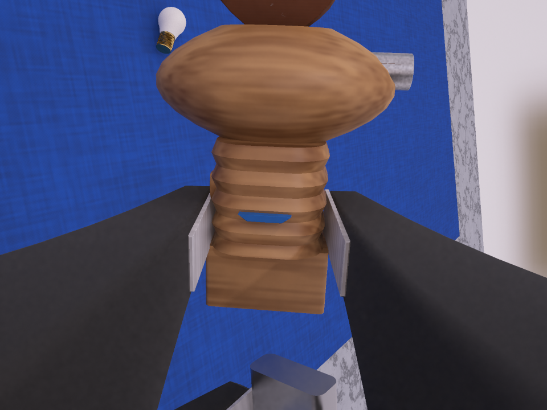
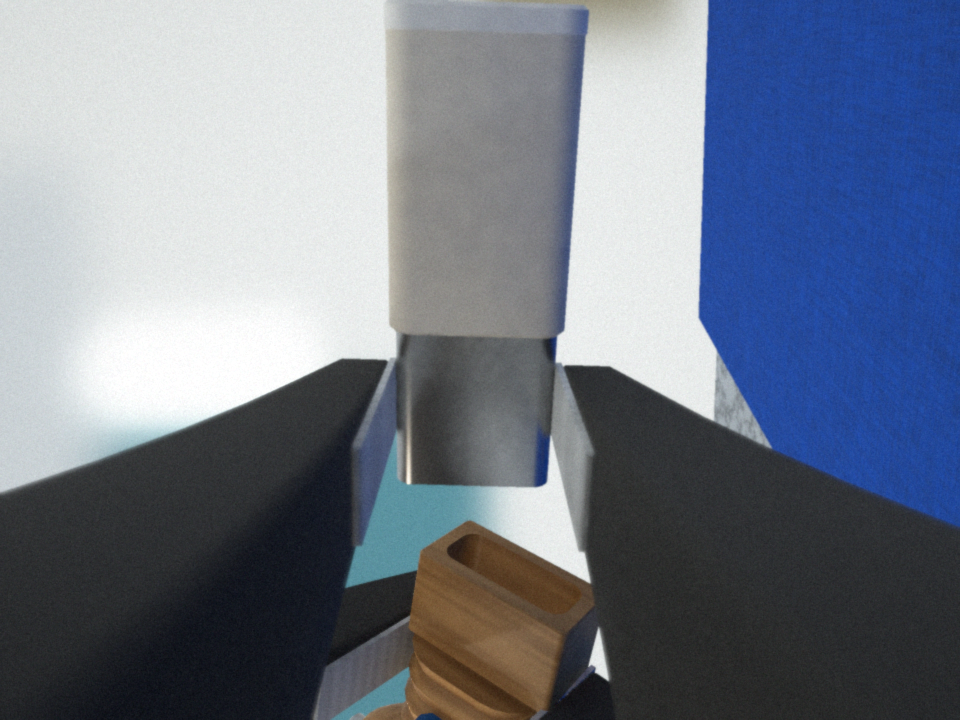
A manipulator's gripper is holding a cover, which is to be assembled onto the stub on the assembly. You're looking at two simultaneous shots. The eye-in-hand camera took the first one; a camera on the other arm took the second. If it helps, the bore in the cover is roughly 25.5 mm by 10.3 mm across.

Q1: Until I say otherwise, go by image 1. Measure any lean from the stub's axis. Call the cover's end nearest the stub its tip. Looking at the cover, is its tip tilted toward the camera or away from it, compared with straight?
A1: away
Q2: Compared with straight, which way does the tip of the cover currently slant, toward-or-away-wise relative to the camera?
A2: Away from the camera
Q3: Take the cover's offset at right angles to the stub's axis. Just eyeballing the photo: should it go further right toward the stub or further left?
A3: It should go further right.
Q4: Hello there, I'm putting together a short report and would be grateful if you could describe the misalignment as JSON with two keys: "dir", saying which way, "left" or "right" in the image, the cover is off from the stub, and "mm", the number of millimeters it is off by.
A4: {"dir": "left", "mm": 5.5}
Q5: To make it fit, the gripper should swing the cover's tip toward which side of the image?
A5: Right
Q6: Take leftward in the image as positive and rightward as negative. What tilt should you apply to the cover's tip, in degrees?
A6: -5°
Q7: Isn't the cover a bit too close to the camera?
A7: No
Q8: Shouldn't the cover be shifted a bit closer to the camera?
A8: Yes
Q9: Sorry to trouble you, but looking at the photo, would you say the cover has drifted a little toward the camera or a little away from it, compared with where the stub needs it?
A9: away
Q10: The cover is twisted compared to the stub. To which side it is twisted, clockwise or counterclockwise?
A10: Counterclockwise
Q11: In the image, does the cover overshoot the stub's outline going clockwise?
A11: No.
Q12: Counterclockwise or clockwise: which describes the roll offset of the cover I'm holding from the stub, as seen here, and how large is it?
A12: Counterclockwise, 35°.
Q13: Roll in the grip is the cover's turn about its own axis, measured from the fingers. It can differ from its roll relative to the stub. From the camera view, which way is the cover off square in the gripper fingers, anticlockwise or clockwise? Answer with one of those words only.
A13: clockwise
